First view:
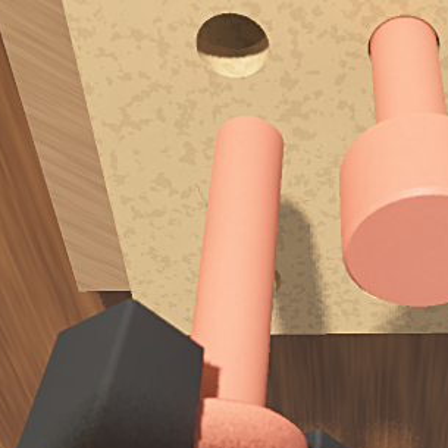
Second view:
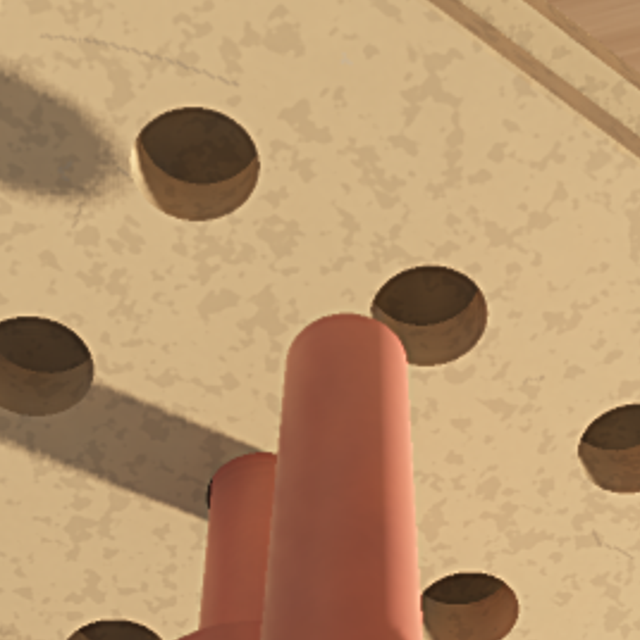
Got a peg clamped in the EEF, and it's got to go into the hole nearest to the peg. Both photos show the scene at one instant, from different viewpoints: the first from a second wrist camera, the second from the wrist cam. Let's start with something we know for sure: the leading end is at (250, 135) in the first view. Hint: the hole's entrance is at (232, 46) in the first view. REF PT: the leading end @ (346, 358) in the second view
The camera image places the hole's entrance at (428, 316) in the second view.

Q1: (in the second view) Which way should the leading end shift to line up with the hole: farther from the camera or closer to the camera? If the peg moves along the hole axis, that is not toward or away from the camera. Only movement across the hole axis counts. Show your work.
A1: The second view: leading end at (346, 358), hole at (428, 316)
The first view: leading end at (250, 135), hole at (232, 46)
Let g be the gap along the axis, d the offset away from the second view's camera, and s the offset to the right in the second view
s ≈ -6.1 mm
In the second view it looks 2.1 mm out along the axis: 0.53 g + 0.85 d + 0.04 s = 2.1
In the first view it looks 10.1 mm out along the axis: 0.57 g - 0.63 d - 0.54 s = 10.1
Solving: g = 8.9 mm, d = -2.8 mm
Final answer: farther
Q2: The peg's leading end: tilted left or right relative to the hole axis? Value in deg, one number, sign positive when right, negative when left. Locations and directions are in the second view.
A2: 1
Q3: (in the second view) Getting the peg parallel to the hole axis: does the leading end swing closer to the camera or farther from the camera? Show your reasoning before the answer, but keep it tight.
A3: Leading end at (346, 358)
20 mm back along its center line: (343, 525)
If it were straight, that would be at (352, 545)
The difference has a component of 20.9 px closer to the camera
At about 13.59 px/mm, that's 20.9 / 13.59 = 1.5 mm
Its back end leans asin(1.5 / 20) = 4° that way, so its leading end points farther from the camera
Final answer: closer
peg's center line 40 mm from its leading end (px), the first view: (223, 416)
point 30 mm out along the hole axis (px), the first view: (221, 218)
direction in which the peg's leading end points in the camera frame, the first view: [0.00, -0.85, 0.53]
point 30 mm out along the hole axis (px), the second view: (461, 584)
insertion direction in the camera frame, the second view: [-0.09, -0.49, 0.87]
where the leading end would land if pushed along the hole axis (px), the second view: (344, 292)
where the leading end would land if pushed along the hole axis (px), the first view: (252, 90)
